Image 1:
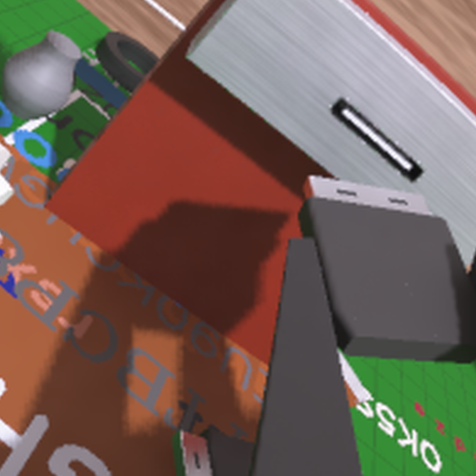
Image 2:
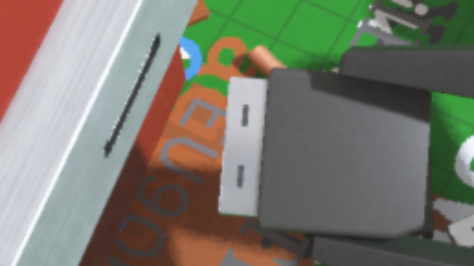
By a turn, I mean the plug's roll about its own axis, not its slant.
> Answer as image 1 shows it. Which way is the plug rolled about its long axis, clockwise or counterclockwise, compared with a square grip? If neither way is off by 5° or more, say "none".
Clockwise

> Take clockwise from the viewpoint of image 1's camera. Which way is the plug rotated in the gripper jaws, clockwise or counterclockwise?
Clockwise

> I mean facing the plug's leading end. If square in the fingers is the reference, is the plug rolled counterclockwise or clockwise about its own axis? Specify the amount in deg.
Counterclockwise, 13°

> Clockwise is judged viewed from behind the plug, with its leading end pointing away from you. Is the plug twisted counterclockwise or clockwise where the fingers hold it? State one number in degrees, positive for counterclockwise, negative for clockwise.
-13
